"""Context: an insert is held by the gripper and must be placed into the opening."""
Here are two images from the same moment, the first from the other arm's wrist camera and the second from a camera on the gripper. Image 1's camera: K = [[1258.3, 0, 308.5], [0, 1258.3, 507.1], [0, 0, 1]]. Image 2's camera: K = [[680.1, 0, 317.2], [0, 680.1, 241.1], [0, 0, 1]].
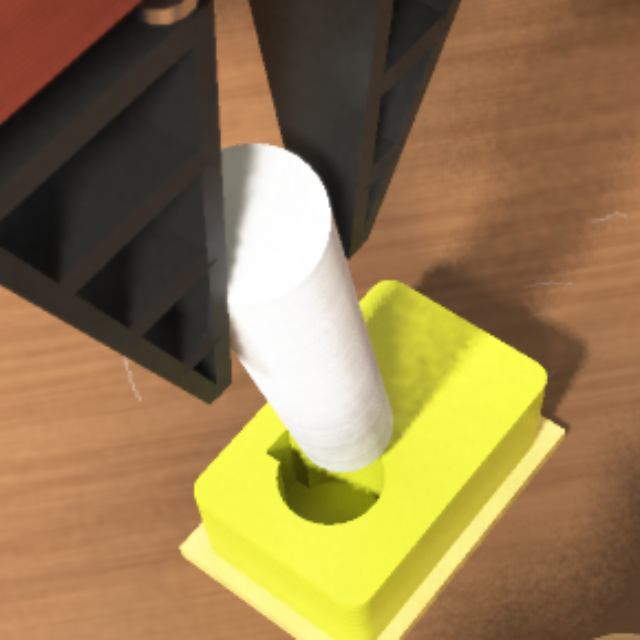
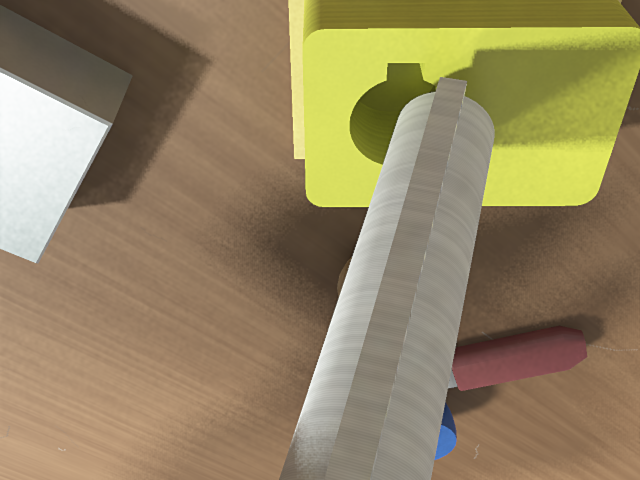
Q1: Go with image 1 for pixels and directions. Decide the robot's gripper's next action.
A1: Swing the insert's back end 5.3° to the right and 17.3° further from the camera, pivoting on its tip. Move the insert 3.3 mm to the left and 6.9 mm nearer to the camera. Then slide it straight in.
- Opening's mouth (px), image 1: [330, 475]
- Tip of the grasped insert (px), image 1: [343, 423]
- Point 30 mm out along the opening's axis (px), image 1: [321, 388]
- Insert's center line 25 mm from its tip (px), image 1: [327, 389]
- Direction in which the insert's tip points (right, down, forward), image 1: [0.13, 0.16, 0.98]
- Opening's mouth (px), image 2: [401, 124]
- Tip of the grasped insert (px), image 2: [444, 131]
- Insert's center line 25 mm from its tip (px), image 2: [419, 230]
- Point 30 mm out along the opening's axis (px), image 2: [418, 225]
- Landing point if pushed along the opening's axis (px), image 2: [440, 113]
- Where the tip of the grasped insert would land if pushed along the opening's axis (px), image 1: [345, 441]
